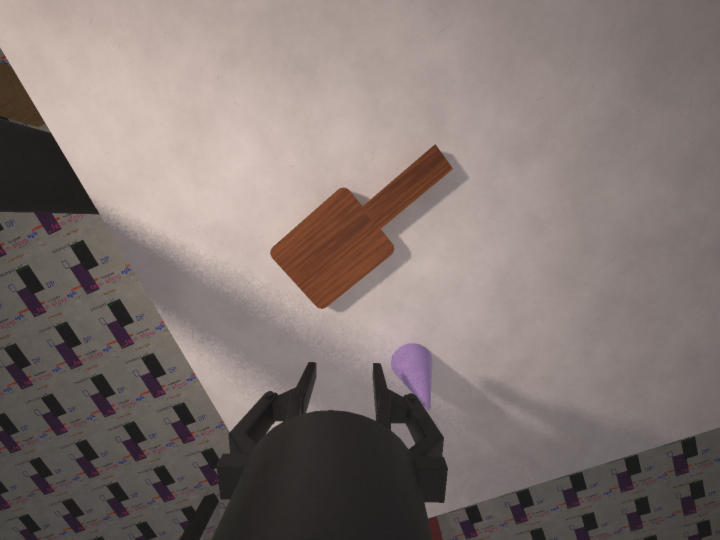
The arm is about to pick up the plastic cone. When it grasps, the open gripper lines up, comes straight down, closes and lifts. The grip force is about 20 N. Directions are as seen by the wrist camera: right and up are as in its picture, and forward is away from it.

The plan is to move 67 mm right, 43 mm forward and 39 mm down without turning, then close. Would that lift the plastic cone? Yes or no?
Yes

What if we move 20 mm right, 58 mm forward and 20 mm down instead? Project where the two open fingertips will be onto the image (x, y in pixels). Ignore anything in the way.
(347, 365) and (390, 366)

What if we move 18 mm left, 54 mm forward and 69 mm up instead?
(307, 273) and (350, 274)
